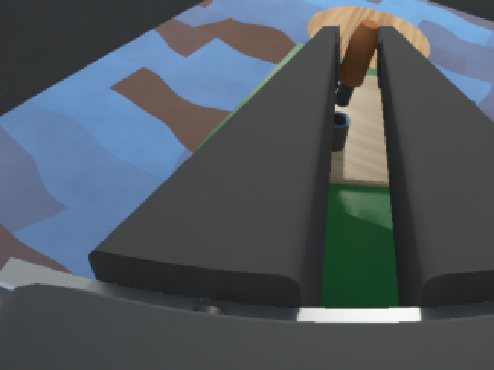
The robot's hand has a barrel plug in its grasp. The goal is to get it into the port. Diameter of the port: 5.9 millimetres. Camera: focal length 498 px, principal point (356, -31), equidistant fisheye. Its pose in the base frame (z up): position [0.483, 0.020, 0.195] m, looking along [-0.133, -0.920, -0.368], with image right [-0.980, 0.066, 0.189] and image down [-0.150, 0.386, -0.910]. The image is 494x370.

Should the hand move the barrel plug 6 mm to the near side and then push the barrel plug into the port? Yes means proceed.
No. Tilt the barrel plug's tail end 6.4 degrees left and 3.3 degrees to the near side, pivoting on its tip. Then make that move, and guide it straight in.
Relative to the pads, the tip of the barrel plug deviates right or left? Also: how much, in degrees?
17.6 degrees left
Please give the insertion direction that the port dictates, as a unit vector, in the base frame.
[0.00, 0.00, -1.00]
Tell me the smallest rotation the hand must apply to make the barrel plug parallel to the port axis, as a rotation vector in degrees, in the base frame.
[-2, 7, 0]
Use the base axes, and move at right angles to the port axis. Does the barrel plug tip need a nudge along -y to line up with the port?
no
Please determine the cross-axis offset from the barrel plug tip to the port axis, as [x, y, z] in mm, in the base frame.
[0.7, 5.8, 0.0]
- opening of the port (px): (338, 119)
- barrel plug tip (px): (340, 103)
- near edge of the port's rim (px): (336, 124)
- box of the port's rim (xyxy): [329, 114, 346, 124]
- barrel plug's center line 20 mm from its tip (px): (357, 58)
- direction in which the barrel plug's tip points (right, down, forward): [-0.30, 0.90, 0.32]
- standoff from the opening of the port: 3 mm
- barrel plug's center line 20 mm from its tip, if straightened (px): (350, 58)
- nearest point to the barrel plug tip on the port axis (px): (339, 113)
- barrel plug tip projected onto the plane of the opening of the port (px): (339, 109)
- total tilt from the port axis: 7.2 degrees
